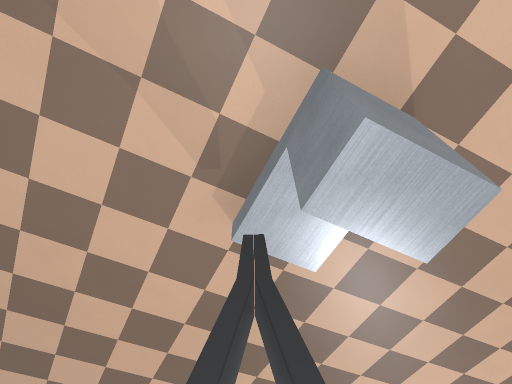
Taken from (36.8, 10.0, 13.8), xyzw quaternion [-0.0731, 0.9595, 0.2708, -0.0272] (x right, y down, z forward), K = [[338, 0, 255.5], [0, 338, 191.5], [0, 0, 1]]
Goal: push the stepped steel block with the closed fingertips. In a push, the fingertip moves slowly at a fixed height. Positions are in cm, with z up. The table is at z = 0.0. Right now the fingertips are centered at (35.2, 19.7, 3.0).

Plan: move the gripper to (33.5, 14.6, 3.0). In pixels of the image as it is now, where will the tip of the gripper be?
(323, 152)

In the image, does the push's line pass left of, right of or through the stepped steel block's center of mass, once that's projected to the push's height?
Left of it

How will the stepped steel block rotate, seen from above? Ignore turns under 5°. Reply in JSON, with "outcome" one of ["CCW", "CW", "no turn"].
{"outcome": "CW"}

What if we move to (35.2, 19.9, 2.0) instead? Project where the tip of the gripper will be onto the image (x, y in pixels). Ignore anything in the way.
(252, 243)

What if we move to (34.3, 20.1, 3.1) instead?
(273, 266)
